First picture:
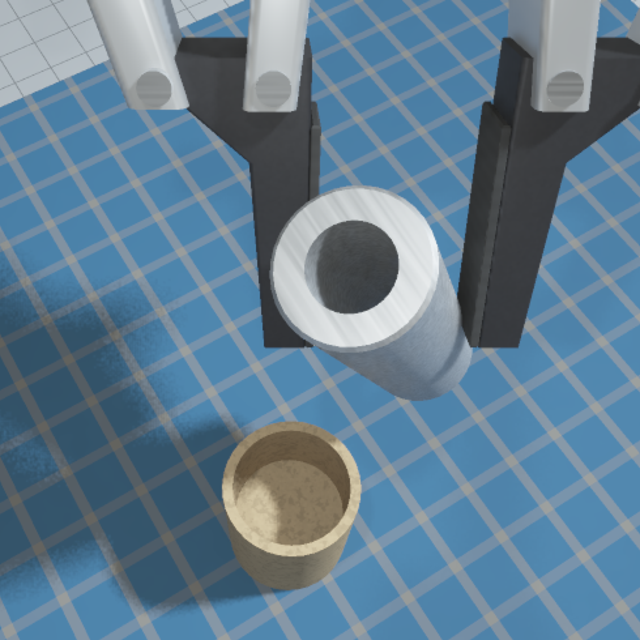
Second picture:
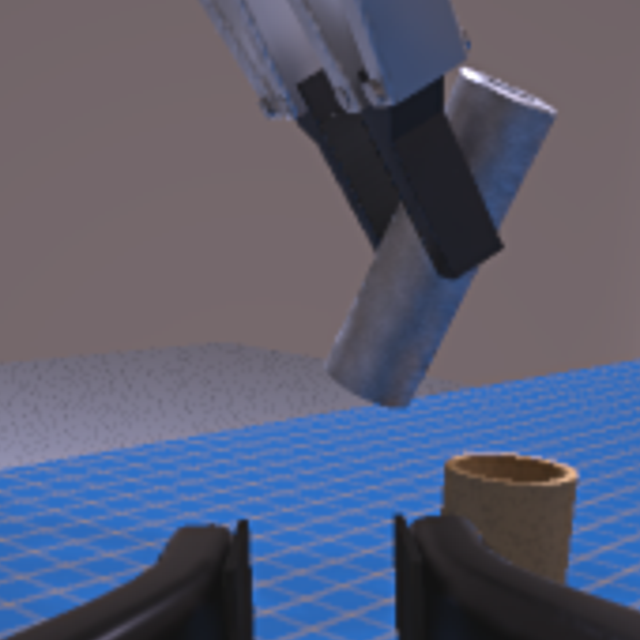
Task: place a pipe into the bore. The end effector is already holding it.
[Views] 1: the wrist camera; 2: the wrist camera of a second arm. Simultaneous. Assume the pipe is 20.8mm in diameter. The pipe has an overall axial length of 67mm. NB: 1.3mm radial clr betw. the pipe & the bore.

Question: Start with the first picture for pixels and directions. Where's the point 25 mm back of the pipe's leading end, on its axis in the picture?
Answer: x=400, y=326
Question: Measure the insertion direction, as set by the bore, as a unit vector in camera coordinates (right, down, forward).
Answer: [0.00, 0.43, 0.90]
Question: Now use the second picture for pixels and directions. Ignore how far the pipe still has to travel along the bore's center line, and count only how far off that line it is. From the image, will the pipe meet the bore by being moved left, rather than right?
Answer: No
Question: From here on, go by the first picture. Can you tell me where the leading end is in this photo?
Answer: x=417, y=347
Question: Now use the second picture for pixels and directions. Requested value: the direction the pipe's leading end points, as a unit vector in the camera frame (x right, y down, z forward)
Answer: [-0.38, 0.82, 0.42]
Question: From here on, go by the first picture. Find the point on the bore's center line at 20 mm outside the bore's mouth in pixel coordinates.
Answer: x=294, y=454
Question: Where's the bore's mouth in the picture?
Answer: x=291, y=486
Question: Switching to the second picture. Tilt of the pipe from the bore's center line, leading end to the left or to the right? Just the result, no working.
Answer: Left
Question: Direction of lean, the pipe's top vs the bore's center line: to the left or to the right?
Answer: Right
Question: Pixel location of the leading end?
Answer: x=367, y=383
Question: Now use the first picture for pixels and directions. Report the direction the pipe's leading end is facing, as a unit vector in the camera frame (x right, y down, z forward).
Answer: [0.29, 0.14, 0.95]
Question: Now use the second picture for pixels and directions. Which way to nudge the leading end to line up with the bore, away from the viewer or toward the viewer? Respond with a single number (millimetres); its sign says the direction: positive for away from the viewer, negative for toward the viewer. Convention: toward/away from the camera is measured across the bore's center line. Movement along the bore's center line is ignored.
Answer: -12.3
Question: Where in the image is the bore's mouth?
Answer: x=510, y=467
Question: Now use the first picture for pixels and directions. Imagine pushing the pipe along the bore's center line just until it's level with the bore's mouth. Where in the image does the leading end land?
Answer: x=407, y=375
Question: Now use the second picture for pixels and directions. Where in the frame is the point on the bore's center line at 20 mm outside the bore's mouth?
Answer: x=520, y=373
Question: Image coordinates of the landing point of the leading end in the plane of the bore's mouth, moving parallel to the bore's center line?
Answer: x=363, y=444
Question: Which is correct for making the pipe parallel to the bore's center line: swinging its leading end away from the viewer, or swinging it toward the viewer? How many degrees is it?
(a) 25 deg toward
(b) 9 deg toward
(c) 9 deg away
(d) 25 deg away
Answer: b
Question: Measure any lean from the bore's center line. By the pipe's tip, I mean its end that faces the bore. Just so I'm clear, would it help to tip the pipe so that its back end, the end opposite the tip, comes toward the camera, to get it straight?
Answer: No
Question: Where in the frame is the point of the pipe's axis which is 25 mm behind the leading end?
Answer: x=416, y=282
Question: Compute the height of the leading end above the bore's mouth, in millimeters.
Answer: 13.6
